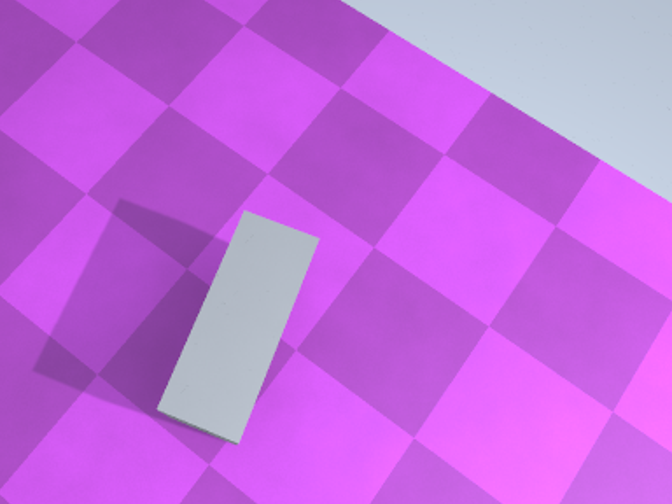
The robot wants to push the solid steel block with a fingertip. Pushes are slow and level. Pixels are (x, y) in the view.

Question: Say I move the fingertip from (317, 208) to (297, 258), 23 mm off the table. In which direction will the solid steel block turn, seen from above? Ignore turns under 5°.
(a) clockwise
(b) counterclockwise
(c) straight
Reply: c
